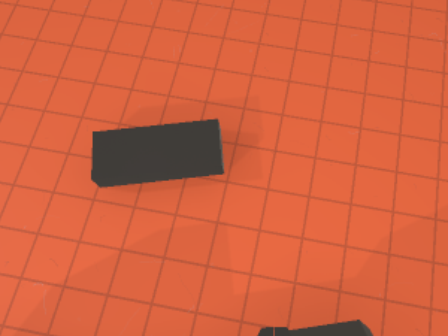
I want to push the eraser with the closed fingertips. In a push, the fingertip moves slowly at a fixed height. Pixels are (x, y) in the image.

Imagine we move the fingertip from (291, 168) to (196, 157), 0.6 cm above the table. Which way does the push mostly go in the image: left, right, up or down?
left

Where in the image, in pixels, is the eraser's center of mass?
(159, 153)

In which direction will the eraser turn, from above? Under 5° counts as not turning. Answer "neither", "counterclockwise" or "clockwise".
neither
